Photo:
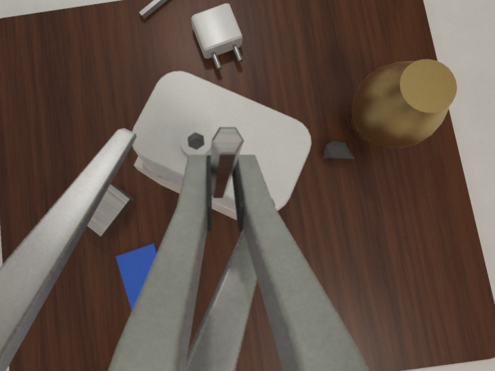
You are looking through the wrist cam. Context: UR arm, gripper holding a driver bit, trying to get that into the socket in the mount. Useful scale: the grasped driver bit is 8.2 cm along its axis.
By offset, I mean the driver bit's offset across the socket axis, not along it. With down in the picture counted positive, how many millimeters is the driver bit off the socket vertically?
24 mm
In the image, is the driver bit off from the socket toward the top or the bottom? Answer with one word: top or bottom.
bottom
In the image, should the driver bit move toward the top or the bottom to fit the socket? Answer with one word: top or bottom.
top
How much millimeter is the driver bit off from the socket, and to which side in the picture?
10 mm to the right
